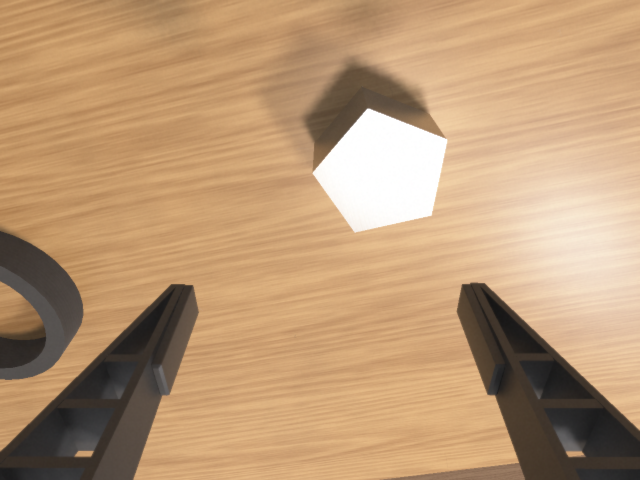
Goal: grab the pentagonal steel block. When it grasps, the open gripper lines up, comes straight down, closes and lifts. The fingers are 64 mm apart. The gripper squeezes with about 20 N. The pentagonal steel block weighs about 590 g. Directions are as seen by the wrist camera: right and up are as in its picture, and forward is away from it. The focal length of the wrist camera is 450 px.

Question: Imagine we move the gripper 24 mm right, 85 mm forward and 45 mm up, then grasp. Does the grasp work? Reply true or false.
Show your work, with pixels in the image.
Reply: Open fingertips: (304, 170) and (452, 168)
Their height above the table: 31 mm
Way in: clear.
The fingers overlap it by 5 mm from their tips.
Width at the pads: 54 mm
Once gripped, the pads press on it head-on.
Weight: about 590 g
Center of mass: (378, 160), 3 mm horizontally from the middle of where it's gripped
The pads can hold that.
Answer: true
